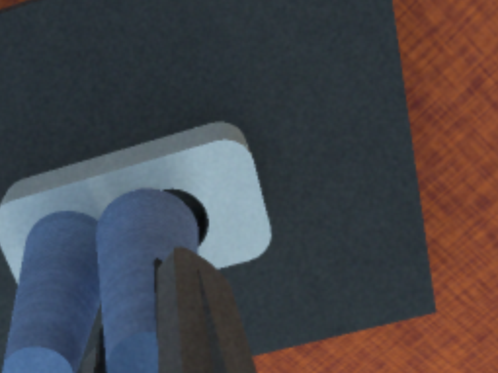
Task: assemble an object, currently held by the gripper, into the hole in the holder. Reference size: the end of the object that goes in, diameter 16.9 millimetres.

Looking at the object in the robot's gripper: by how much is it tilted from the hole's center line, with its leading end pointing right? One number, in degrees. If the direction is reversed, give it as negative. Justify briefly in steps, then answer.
Leading end at (146, 216)
50 mm back along its center line: (148, 311)
If it were straight, that would be at (142, 319)
The difference has a component of 6.1 px right
At about 5.11 px/mm, that's 6.1 / 5.11 = 1.2 mm
Its back end leans asin(1.2 / 50) = 1° that way, so its leading end points left
Answer: -1

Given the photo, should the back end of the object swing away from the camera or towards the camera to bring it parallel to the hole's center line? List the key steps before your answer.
If it were straight, the object would be seen about 24° from end-on
It's seen about 22° from end-on
Its back end leans 24 - 22 = 2° towards the camera, so its leading end points away from the camera
Answer: away

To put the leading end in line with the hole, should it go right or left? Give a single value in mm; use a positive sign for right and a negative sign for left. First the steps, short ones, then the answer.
Leading end at (146, 216), hole at (170, 224)
Gap along the axis ≈ 4.2 mm
Pushed straight in, it lands at (147, 209)
Its miss has a component of 23.6 px left
Scale that way ≈ 3.72 px/mm
Offset = 23.6 / 3.72 = 6.3 mm
Answer: 6.3

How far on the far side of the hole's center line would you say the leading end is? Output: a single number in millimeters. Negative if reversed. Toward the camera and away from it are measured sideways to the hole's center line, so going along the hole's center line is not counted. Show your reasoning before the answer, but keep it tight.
Leading end at (146, 216), hole at (170, 224)
Gap along the axis ≈ 4.2 mm
Pushed straight in, it lands at (147, 209)
Its miss has a component of 14.7 px towards the camera
Scale that way ≈ 3.4 px/mm
Offset = 14.7 / 3.4 = 4.3 mm
Answer: -4.3
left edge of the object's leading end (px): (116, 216)
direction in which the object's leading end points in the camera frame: [0.00, -0.42, 0.91]
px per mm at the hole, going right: 3.7
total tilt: 3°
